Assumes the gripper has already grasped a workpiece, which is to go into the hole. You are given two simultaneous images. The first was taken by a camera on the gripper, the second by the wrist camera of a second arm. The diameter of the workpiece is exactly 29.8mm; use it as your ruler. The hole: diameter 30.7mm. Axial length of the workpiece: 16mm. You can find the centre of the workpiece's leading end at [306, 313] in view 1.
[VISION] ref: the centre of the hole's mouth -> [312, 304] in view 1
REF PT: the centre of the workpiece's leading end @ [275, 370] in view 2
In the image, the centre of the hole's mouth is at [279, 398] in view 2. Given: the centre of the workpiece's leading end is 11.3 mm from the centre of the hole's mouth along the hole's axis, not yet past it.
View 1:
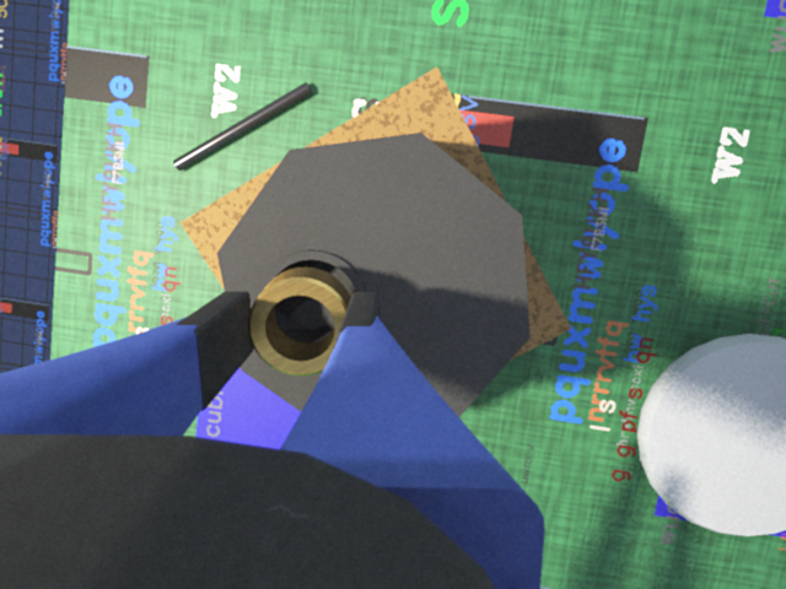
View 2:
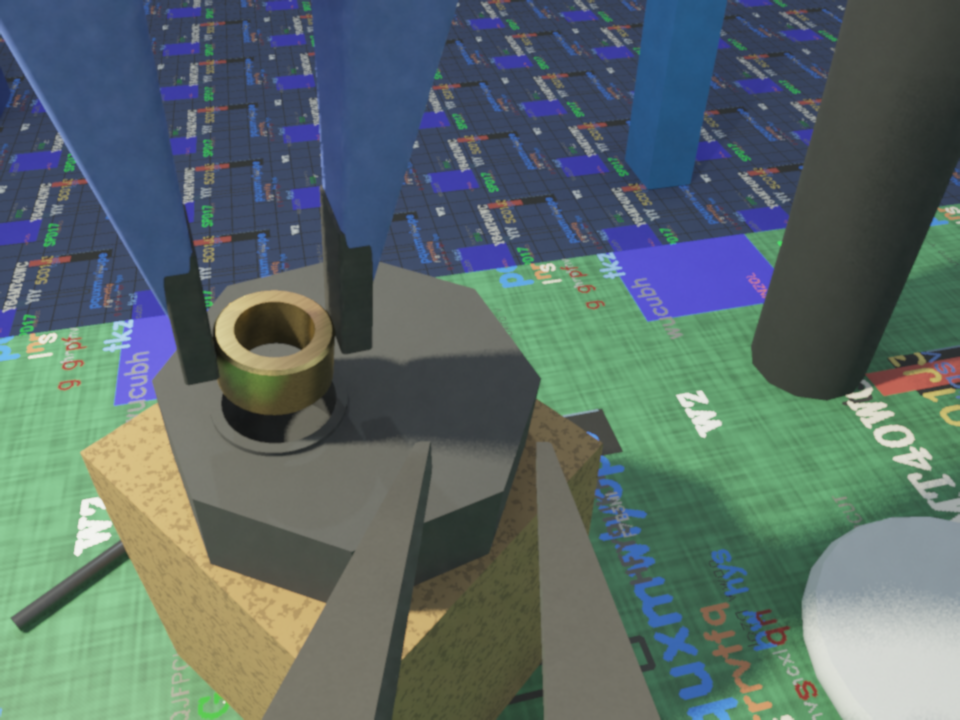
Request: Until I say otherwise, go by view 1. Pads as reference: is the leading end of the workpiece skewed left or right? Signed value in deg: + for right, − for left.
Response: -3

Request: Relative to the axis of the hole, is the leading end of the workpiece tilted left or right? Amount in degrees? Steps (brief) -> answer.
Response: Leading end at [306, 313]
10 mm back along its center line: [302, 322]
If it were straight, that would be at [300, 322]
The difference has a component of 2.0 px right
At about 3.37 px/mm, that's 2.0 / 3.37 = 0.6 mm
Its rear end leans asin(0.6 / 10) = 3° that way, so its leading end points left
Final answer: Left, 3°

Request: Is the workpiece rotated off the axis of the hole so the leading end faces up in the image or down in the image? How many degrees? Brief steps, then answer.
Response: Leading end at [306, 313]
10 mm back along its center line: [302, 322]
If it were straight, that would be at [300, 322]
The difference has a component of 0.3 px down in the image
At about 3.25 px/mm, that's 0.3 / 3.25 = 0.1 mm
Its rear end leans asin(0.1 / 10) = 1° that way, so its leading end points up in the image
Final answer: Up, 1°

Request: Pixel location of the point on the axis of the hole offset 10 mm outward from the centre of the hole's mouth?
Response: [307, 312]

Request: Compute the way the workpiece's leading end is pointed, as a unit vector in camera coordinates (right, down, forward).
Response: [-0.05, -0.24, 0.97]

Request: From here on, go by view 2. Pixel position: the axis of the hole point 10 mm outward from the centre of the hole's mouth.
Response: [276, 373]

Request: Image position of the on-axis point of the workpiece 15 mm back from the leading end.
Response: [274, 330]

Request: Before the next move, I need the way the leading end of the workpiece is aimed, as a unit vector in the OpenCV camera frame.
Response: [-0.17, 0.68, 0.71]

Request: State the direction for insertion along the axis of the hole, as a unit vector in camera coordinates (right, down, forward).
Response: [-0.11, 0.68, 0.72]

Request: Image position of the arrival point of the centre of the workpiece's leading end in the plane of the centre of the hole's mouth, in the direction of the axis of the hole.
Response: [279, 398]

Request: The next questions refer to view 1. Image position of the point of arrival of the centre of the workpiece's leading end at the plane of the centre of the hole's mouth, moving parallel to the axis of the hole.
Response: [312, 304]

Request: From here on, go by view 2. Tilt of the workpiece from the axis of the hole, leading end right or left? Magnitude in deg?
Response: Left, 3°

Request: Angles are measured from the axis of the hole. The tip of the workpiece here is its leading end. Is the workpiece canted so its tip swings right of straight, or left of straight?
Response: Left
